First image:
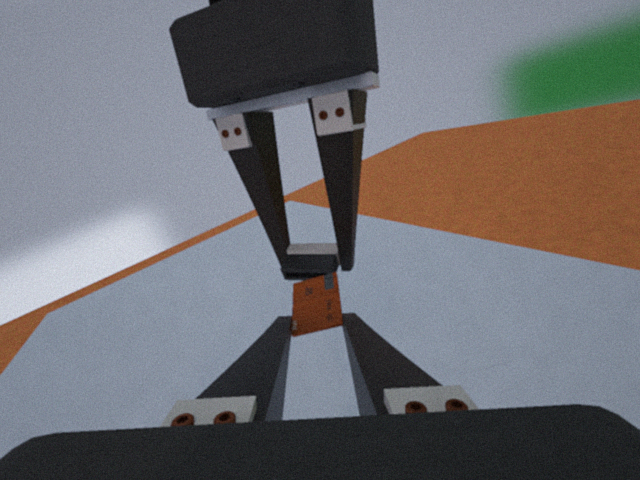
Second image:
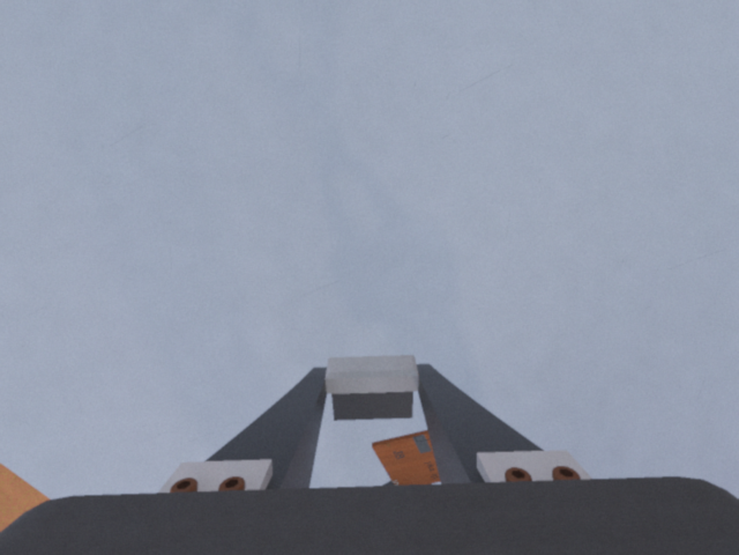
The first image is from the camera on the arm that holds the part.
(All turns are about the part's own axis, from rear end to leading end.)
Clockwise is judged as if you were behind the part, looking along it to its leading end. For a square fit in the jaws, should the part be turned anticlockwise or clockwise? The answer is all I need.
clockwise
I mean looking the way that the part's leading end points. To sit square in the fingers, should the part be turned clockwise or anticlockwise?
clockwise
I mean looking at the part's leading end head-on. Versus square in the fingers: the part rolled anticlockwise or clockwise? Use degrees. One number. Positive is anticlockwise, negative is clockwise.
-17
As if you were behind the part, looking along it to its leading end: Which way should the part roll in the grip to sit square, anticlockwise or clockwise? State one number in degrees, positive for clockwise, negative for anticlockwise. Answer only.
17
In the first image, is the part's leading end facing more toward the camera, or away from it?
away
